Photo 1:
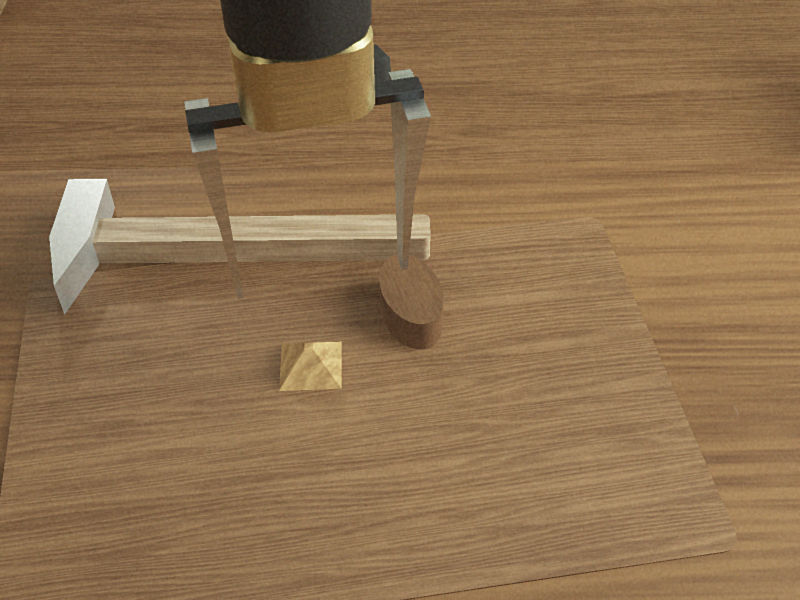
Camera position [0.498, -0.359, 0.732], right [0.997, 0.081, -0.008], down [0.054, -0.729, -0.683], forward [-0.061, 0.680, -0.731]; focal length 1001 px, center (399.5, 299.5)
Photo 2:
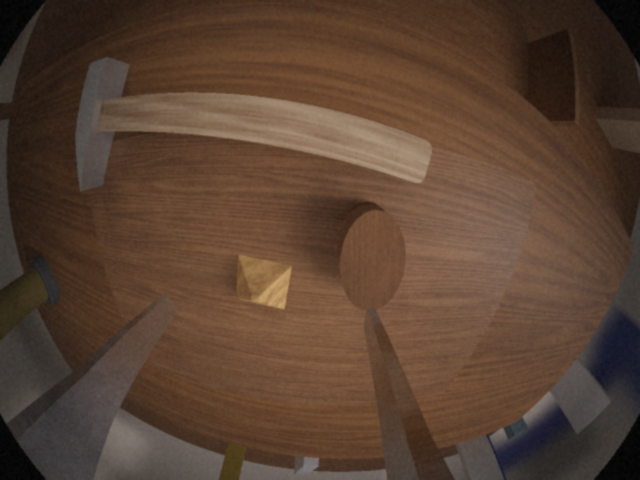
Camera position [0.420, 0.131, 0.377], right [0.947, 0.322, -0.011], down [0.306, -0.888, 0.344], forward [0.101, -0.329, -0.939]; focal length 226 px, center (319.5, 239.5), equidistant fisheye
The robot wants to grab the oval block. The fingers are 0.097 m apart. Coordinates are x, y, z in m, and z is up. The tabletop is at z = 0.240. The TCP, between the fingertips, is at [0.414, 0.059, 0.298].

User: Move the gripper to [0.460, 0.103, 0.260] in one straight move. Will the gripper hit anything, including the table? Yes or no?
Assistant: No
